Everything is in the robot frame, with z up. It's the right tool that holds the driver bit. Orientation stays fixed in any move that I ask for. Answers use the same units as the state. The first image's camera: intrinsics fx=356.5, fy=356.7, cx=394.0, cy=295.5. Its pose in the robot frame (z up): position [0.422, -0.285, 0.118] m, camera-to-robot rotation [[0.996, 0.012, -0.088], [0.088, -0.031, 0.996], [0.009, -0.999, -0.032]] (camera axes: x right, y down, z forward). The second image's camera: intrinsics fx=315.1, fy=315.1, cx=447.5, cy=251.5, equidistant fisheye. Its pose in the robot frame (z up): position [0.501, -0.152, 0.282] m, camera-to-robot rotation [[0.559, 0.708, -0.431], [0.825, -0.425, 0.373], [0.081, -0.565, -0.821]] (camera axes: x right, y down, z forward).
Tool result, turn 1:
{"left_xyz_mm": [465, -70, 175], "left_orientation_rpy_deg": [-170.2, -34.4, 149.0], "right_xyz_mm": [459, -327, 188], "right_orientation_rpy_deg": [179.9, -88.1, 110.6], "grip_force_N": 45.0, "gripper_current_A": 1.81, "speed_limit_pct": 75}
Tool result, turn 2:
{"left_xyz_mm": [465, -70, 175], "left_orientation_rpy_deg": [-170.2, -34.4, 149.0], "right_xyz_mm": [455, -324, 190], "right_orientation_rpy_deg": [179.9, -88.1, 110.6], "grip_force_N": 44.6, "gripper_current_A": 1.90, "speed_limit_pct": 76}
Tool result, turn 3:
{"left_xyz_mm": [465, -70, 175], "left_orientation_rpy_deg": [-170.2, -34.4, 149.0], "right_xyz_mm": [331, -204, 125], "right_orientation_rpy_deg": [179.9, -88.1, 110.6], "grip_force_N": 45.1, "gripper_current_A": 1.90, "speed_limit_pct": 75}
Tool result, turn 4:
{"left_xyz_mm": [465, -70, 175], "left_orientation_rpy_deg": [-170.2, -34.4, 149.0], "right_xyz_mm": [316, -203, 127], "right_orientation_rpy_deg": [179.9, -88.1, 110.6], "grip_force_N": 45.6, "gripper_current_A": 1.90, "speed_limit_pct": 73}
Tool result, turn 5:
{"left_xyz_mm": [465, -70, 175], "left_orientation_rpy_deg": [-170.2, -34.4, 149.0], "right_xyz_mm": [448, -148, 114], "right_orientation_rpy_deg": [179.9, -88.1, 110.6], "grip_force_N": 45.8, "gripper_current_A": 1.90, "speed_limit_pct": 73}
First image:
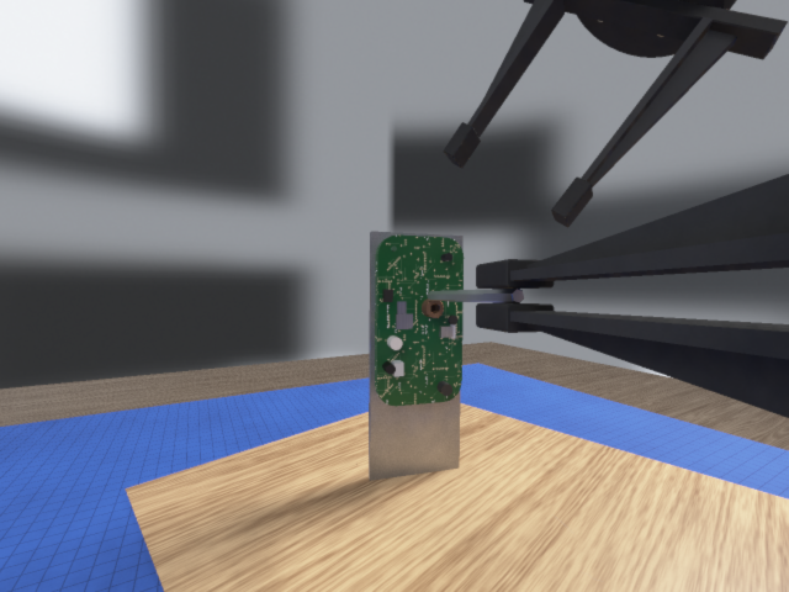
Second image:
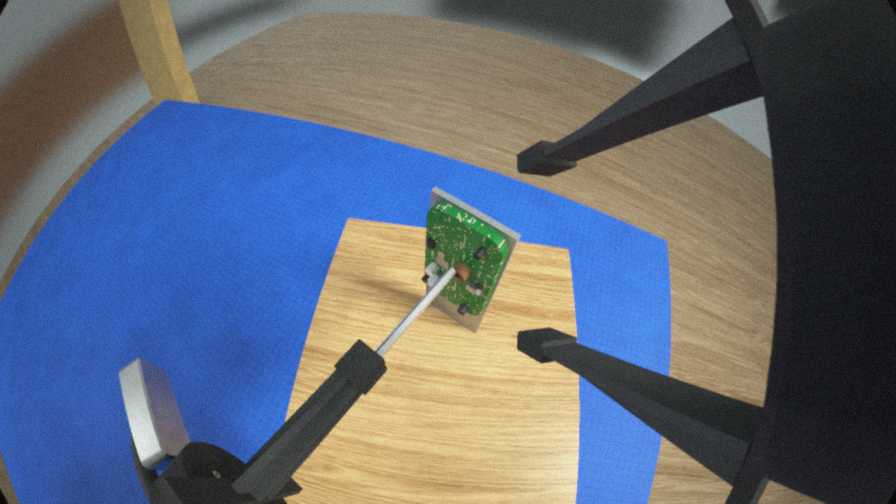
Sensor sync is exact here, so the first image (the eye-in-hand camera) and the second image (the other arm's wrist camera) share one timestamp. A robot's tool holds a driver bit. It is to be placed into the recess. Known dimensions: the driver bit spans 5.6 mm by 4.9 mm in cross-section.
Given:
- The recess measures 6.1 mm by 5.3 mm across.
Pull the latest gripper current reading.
1.90 A

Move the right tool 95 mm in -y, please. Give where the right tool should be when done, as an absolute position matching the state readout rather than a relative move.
[448, -243, 114]

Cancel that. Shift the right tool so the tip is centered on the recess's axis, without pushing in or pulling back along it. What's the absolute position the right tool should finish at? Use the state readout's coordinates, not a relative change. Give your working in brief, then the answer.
Now at [448, -148, 114]
Move by [3, 1, -7]
x: 448 + 3 = 451
y: -148 + 1 = -147
z: 114 - 7 = 107
So: [451, -147, 107]
